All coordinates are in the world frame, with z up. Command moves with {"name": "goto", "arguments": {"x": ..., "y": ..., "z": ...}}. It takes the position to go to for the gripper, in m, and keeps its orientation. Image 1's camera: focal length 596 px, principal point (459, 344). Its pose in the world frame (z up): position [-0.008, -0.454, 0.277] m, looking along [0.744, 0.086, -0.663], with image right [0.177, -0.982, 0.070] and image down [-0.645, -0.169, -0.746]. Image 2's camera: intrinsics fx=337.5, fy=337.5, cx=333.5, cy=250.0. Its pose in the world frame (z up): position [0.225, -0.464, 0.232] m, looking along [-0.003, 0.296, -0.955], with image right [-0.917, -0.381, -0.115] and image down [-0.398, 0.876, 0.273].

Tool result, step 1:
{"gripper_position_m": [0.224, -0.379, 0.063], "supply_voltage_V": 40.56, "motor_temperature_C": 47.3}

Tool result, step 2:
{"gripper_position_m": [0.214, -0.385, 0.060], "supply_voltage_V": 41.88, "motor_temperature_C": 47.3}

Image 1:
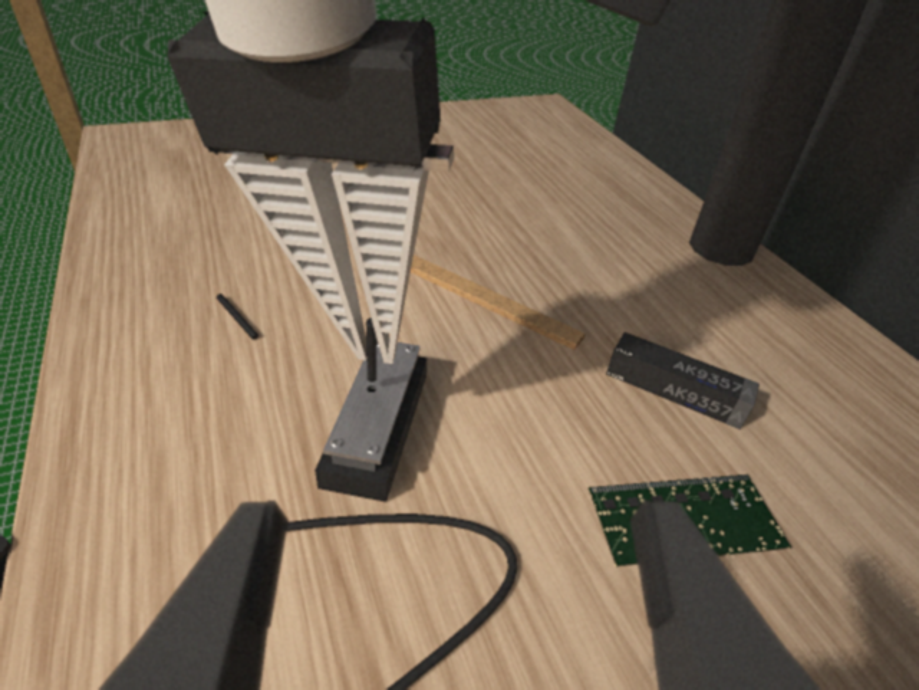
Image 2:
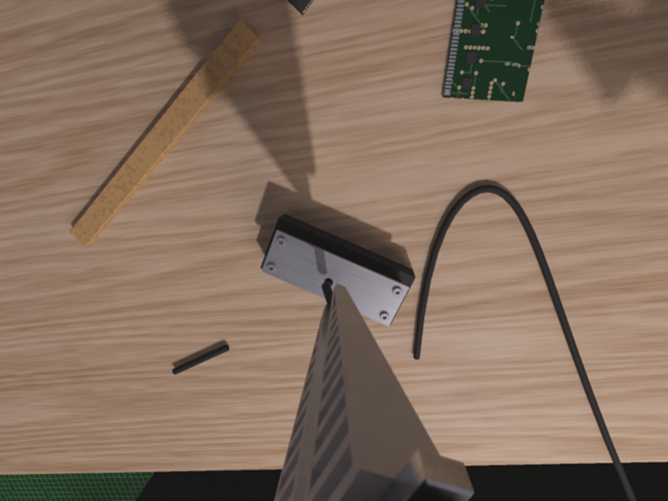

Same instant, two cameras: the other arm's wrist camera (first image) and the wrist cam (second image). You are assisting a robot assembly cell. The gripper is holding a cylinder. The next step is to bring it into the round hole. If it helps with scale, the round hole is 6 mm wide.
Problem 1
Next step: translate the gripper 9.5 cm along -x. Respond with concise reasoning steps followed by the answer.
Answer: Now at [0.214, -0.385, 0.060]
Move by [-0.095, 0.000, 0.000]
x: 0.214 - 0.095 = 0.119
y: -0.385 + 0.000 = -0.385
z: 0.060 + 0.000 = 0.060
=> {"name": "goto", "arguments": {"x": 0.119, "y": -0.385, "z": 0.060}}
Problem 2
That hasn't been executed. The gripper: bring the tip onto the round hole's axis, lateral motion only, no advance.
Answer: {"name": "goto", "arguments": {"x": 0.213, "y": -0.385, "z": 0.060}}
